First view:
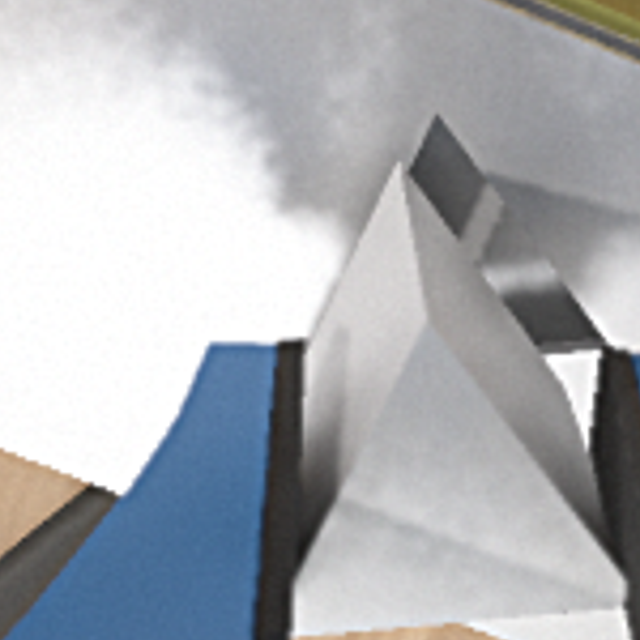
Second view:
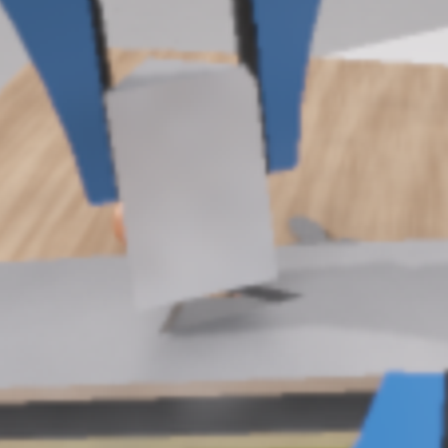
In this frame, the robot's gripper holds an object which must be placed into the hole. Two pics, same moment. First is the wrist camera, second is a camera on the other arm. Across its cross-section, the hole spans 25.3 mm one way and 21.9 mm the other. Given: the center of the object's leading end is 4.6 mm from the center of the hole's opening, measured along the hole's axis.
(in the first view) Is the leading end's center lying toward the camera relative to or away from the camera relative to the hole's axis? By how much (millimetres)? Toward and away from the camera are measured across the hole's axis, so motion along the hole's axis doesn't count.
1 mm away

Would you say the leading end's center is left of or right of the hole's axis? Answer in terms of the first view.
Left

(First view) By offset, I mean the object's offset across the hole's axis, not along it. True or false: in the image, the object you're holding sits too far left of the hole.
True

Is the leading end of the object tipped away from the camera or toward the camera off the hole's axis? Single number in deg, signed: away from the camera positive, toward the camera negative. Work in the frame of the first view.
1

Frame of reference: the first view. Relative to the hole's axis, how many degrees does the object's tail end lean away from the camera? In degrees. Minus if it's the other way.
-1

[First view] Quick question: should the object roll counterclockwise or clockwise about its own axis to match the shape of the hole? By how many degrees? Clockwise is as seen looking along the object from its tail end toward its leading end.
1° counterclockwise

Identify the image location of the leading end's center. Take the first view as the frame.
(413, 323)

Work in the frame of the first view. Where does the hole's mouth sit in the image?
(452, 283)

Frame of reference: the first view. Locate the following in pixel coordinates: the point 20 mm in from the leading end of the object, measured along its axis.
(429, 426)

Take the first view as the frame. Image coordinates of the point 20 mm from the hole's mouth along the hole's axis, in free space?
(469, 384)

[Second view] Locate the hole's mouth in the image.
(218, 299)

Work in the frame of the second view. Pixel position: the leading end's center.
(196, 281)

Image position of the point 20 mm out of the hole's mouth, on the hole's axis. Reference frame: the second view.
(201, 185)

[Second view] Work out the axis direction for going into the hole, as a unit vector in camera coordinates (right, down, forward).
[0.08, 0.89, 0.45]

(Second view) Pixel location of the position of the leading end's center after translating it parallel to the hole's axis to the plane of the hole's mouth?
(200, 307)

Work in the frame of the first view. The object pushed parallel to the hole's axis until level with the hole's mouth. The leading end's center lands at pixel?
(411, 302)
